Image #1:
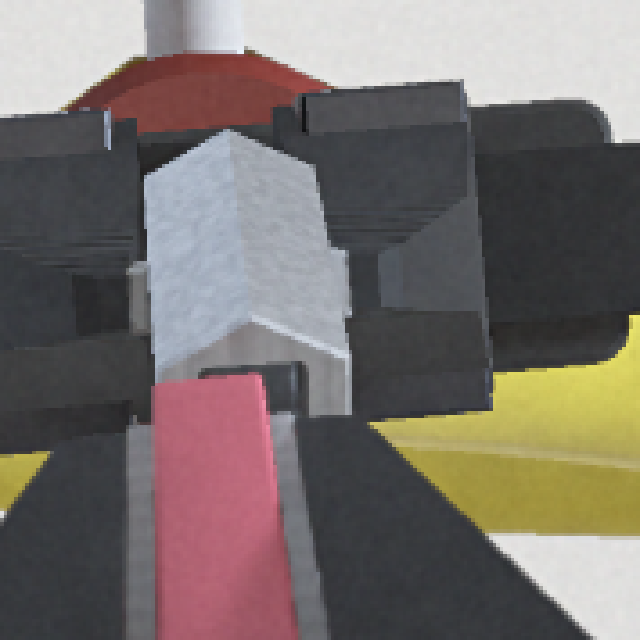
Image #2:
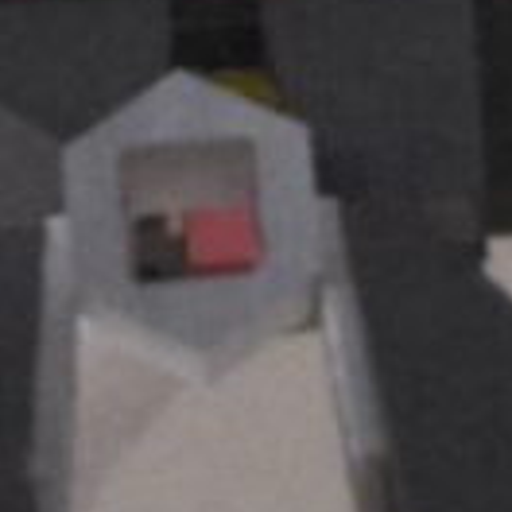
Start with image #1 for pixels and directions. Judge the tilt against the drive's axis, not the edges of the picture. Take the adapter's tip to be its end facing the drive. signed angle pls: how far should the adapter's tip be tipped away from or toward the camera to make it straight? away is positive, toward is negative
-13°
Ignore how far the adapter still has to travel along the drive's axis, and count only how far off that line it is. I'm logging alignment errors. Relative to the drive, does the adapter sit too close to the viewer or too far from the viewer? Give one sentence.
It sits too far from the viewer.
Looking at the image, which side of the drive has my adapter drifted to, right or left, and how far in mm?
Right, 2.7 mm
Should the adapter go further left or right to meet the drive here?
left
